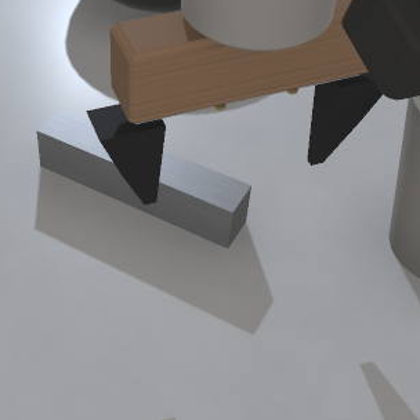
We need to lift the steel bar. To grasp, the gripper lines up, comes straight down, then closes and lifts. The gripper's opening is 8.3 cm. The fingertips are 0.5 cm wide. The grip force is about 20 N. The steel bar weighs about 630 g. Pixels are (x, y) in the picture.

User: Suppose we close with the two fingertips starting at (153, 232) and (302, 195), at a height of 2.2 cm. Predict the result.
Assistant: It slips out as the fingers close.
